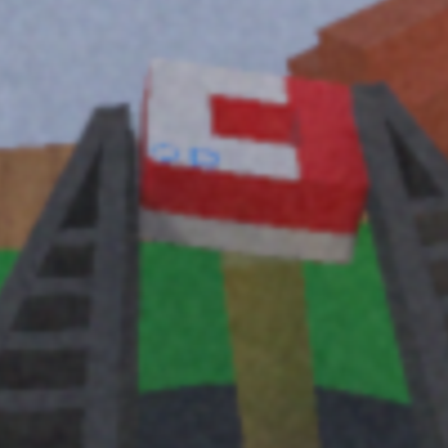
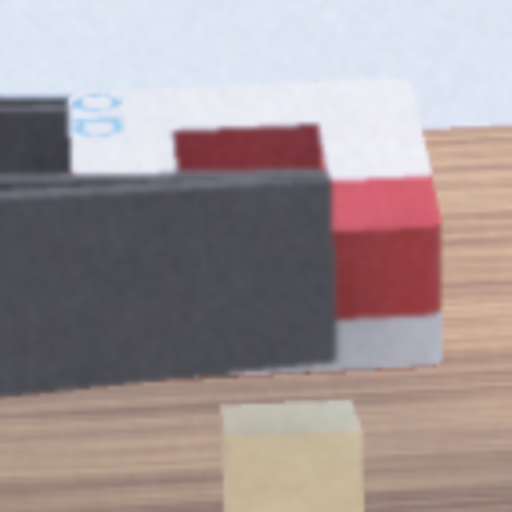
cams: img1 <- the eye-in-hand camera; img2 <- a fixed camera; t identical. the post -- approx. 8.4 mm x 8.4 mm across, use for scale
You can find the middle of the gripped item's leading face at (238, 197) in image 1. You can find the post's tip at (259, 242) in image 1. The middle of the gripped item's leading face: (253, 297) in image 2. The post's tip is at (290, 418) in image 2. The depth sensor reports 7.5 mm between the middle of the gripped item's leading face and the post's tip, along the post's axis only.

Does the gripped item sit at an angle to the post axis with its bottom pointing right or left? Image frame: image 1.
left
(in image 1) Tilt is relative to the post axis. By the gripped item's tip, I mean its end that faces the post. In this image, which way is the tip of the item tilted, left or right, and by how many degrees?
Left, 15 degrees
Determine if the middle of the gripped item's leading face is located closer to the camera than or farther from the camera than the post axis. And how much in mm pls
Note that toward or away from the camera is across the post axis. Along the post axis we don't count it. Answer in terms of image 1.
2.0 mm closer
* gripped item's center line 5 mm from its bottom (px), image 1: (246, 158)
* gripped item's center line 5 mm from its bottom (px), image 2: (251, 225)
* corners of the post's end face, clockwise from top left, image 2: (220, 405), (351, 400), (361, 430), (226, 436)
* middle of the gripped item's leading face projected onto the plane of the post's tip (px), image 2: (257, 413)
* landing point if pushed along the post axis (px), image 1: (244, 254)
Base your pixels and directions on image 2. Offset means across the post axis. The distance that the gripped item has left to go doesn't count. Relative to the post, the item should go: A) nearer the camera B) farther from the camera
A
